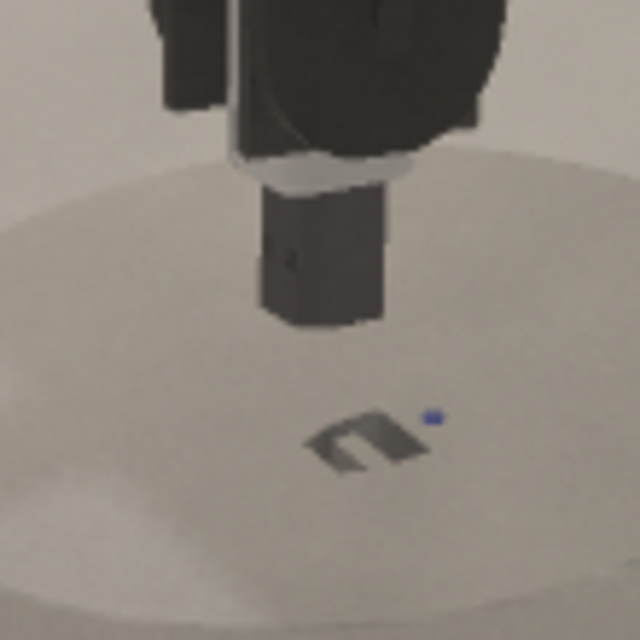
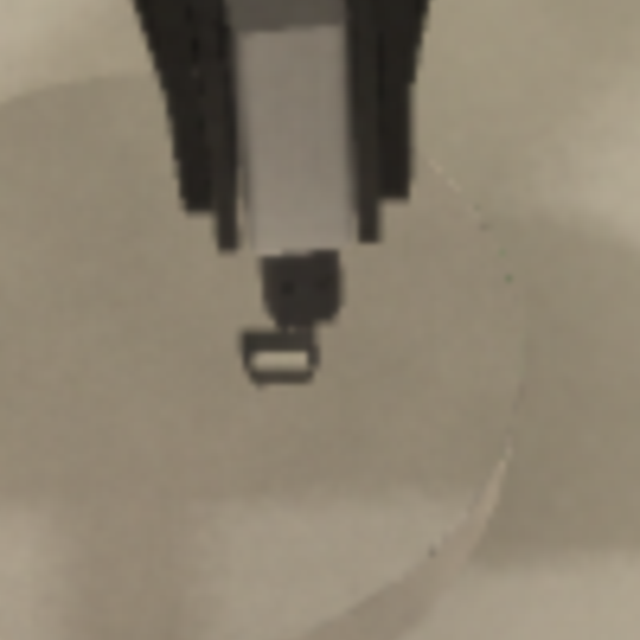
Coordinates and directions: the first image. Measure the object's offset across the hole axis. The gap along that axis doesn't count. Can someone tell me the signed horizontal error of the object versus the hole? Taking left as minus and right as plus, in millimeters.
-3.0 mm

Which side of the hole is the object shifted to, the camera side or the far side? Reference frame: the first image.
The camera side, 3.9 mm.

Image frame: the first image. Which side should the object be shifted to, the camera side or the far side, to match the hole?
The far side, 3.9 mm.

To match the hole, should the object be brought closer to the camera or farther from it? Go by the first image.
Farther

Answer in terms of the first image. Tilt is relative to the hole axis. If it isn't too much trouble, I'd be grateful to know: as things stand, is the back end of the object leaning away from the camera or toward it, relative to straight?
Away

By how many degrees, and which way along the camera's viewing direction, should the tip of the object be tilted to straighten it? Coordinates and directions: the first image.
6° away from the camera

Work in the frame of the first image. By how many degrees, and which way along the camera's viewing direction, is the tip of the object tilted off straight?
6° toward the camera

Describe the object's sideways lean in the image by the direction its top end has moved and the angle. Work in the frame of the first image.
Right, 5°

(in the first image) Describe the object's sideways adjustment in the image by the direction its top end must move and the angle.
Left, 5°

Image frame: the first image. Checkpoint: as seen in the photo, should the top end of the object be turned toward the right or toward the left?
left
